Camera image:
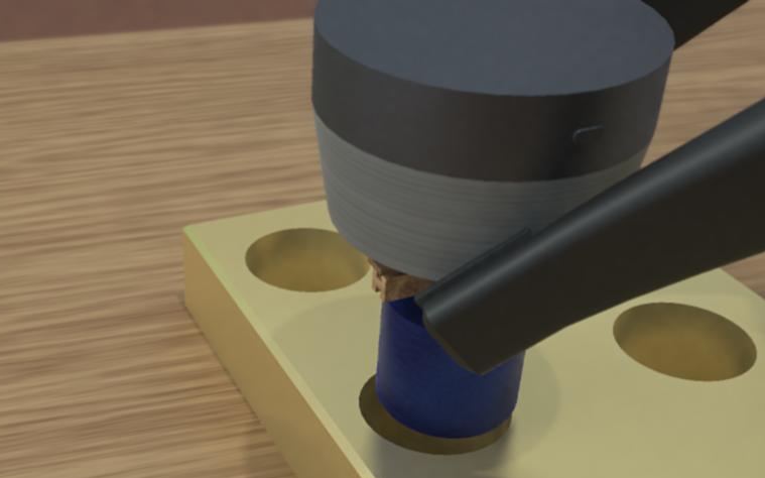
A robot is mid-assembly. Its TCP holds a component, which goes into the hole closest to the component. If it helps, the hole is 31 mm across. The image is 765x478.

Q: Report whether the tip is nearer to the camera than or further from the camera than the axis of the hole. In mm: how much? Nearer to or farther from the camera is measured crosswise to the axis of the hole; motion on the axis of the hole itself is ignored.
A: 1 mm further
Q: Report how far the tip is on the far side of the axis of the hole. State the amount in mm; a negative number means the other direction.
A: 1
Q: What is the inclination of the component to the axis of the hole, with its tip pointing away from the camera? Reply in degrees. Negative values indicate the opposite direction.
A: 2
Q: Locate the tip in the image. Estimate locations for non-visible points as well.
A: [445, 393]
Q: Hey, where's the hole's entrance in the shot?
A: [434, 405]
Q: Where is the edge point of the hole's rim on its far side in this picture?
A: [440, 361]
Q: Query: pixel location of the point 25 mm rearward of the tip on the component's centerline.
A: [458, 291]
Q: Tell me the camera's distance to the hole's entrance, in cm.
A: 23.4 cm
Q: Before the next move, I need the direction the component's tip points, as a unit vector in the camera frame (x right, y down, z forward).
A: [-0.02, 0.82, 0.57]
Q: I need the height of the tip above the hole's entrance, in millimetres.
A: 2
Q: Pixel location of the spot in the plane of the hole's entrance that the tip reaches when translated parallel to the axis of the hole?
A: [444, 402]
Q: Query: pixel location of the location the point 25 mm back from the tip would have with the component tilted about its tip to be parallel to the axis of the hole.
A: [458, 288]
